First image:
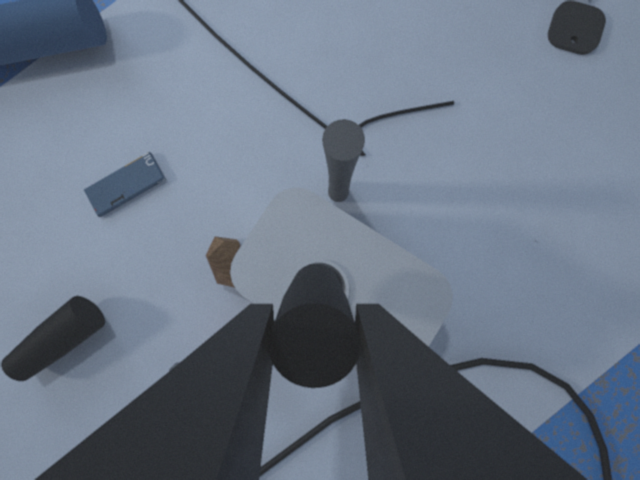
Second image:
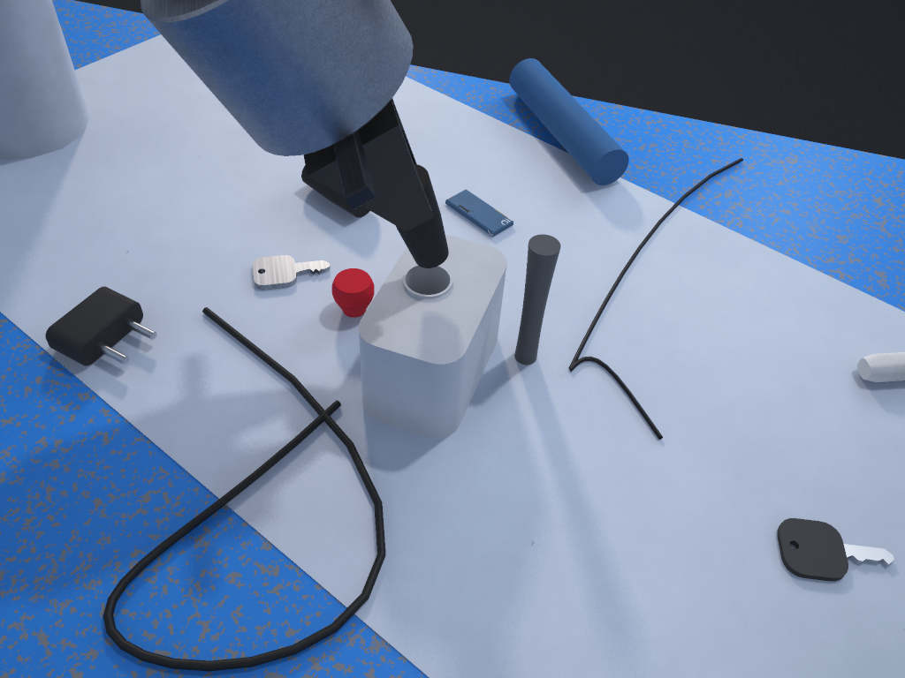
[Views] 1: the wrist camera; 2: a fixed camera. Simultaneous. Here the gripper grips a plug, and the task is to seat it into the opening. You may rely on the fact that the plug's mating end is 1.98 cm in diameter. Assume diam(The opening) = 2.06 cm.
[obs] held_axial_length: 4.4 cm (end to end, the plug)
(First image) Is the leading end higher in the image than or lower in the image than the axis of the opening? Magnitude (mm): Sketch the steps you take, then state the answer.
Leading end at (315, 285), opening at (318, 289)
Gap along the axis ≈ 13.7 mm
Pushed straight in, it lands at (316, 285)
Its miss has a component of 4.3 px up in the image
Scale that way ≈ 2.64 px/mm
Offset = 4.3 / 2.64 = 1.6 mm
Answer: higher, 1.6 mm
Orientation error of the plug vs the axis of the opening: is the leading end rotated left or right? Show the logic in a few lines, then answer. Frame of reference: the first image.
Leading end at (315, 285)
30 mm back along its center line: (314, 321)
If it were straight, that would be at (310, 287)
The difference has a component of 3.7 px right
At about 3.78 px/mm, that's 3.7 / 3.78 = 1.0 mm
Its back end leans asin(1.0 / 30) = 2° that way, so its leading end points left
Answer: left
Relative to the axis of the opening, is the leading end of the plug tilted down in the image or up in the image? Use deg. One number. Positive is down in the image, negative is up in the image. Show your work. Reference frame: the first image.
Leading end at (315, 285)
30 mm back along its center line: (314, 321)
If it were straight, that would be at (310, 287)
The difference has a component of 33.5 px down in the image
At about 3.82 px/mm, that's 33.5 / 3.82 = 8.8 mm
Its back end leans asin(8.8 / 30) = 17° that way, so its leading end points up in the image
Answer: -17
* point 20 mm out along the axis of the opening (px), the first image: (317, 291)
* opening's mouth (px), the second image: (427, 279)
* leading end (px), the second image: (431, 255)
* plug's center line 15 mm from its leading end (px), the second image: (422, 231)
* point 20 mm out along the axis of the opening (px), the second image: (428, 245)
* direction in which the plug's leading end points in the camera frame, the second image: [0.23, 0.59, 0.78]
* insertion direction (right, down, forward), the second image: [-0.05, 0.68, 0.73]
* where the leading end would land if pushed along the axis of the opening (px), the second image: (430, 277)
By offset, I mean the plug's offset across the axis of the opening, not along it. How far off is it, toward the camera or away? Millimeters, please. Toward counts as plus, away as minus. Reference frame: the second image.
-1.1 mm
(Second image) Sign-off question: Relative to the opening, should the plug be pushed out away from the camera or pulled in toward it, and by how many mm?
In toward the camera, 1.1 mm
